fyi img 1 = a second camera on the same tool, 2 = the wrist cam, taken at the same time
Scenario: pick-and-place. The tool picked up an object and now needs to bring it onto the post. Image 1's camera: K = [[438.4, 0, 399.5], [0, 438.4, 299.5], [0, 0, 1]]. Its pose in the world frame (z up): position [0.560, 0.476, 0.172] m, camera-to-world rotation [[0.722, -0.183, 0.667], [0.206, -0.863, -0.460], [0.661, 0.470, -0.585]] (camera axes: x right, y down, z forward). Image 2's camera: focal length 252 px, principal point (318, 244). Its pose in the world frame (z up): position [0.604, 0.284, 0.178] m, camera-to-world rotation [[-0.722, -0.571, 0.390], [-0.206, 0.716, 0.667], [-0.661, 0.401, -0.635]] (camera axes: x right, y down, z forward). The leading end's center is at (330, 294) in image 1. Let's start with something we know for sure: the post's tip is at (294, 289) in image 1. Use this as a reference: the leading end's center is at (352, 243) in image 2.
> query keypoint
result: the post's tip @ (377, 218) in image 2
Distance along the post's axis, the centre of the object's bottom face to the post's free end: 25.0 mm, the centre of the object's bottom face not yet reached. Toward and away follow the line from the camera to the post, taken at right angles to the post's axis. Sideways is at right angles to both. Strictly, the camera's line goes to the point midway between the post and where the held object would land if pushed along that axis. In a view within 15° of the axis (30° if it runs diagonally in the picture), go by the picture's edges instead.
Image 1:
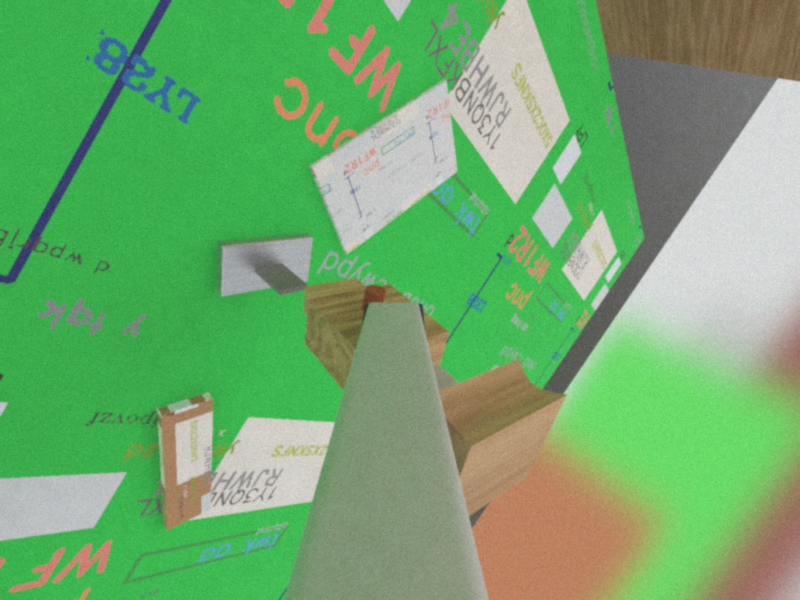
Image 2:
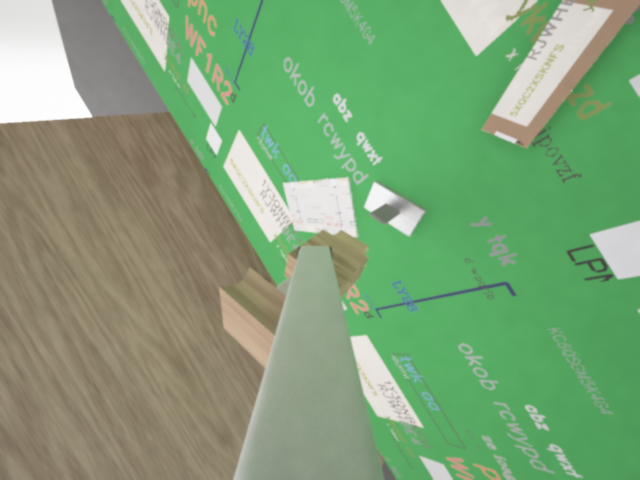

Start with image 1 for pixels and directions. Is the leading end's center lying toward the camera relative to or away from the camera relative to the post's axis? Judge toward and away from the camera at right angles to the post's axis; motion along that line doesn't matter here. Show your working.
Image 1: leading end at (330, 294), post at (294, 289)
Image 2: leading end at (352, 243), post at (377, 218)
Let g be the gap along the axis, d the offset away from image 1's camera, and s the offset downward in image 1
s ≈ -8.2 mm
In image 1 it looks 11.3 mm out along the axis: 0.68 g + 0.73 d + 0.02 s = 11.3
In image 2 it looks 5.0 mm across the axis (down is positive): -0.96 d + 0.27 s = 5.0
Solving: g = 24.9 mm, d = -7.5 mm
So: Toward
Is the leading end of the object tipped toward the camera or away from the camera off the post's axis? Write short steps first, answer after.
If it were straight, the object would be seen about 47° from end-on
It's seen about 43° from end-on
Its tail end leans 47 - 43 = 4° toward the camera, so its leading end points away from the camera
So: Away
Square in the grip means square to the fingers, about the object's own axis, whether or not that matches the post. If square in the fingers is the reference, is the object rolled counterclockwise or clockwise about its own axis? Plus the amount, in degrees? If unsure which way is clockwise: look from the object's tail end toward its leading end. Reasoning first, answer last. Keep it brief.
Across its leading end, its midline runs from (303, 299) to (354, 289)
Square in the fingers, that would run from (303, 304) to (355, 284)
So it's rolled about 12° clockwise
So: 12 degrees clockwise
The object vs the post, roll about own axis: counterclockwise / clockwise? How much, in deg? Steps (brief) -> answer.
Across its leading end, its midline runs from (303, 299) to (354, 289)
Matched to the post, that would run from (303, 298) to (354, 290)
So it's rolled about 2° counterclockwise
So: 2 degrees counterclockwise
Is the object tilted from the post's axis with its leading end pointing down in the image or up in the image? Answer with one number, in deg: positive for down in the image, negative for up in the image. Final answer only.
-4
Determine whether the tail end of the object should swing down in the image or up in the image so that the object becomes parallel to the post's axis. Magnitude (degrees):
4 degrees up
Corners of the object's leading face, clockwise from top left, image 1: (304, 286), (356, 277), (353, 301), (302, 312)
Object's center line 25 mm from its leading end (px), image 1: (365, 328)
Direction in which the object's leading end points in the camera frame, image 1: [-0.59, -0.49, 0.64]
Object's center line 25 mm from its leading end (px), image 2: (332, 261)
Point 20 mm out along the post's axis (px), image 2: (361, 228)
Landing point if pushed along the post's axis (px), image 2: (371, 230)
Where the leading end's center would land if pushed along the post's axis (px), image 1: (296, 266)
